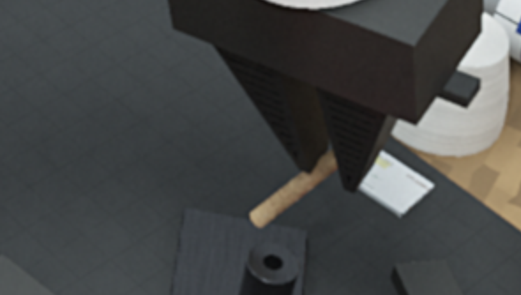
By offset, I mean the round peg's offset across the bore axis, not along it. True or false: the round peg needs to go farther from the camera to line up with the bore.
False

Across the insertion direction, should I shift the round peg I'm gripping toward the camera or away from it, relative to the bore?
I should shift it toward the camera.

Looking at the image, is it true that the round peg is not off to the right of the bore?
Yes

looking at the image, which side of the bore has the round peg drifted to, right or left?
left

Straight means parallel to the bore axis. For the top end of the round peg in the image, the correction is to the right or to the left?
left

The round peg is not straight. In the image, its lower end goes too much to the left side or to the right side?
left
